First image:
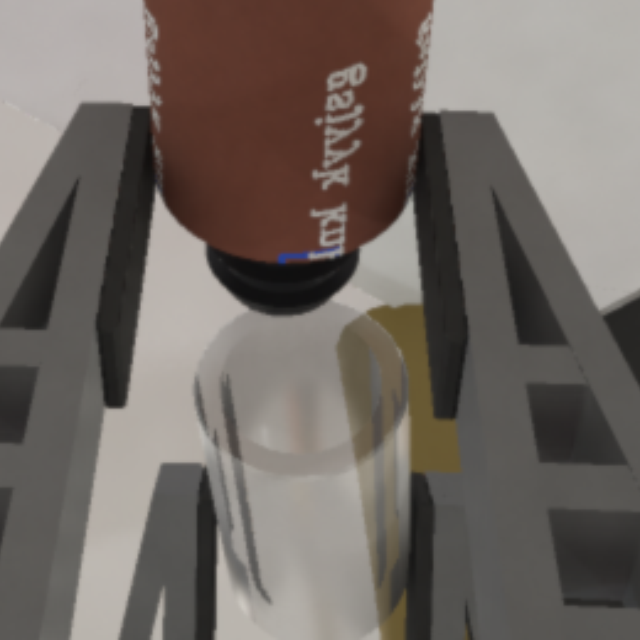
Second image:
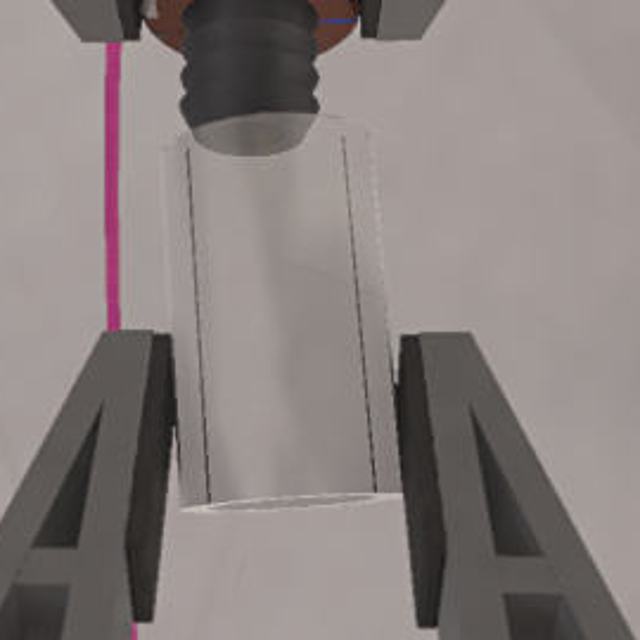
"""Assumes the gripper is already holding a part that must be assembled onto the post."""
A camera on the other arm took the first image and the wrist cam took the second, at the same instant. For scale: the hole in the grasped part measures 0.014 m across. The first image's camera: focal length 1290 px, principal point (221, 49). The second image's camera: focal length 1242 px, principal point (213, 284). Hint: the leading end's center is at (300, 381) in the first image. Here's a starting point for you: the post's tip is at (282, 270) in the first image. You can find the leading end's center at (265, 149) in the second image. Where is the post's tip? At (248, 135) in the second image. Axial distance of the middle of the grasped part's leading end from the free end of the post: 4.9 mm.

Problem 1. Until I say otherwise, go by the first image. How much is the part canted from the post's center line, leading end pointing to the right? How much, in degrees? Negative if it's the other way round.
-4.5
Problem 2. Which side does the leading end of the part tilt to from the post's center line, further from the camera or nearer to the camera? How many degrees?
Nearer, 3.2°
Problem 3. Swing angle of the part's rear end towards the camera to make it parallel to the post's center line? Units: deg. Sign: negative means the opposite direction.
3.2
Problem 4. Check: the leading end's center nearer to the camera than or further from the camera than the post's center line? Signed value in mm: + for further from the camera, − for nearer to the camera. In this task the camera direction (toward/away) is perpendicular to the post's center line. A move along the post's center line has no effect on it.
-8.3
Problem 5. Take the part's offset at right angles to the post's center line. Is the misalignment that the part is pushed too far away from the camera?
No
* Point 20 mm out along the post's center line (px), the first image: (279, 407)
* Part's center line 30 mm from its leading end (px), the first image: (317, 552)
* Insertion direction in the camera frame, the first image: [-0.02, -0.78, -0.62]
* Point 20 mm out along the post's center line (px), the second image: (246, 339)
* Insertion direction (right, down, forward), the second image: [0.02, -0.96, 0.28]
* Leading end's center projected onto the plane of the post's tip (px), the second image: (265, 99)
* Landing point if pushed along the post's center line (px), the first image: (301, 345)
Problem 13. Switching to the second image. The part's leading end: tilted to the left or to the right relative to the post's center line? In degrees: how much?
Left, 4.7°
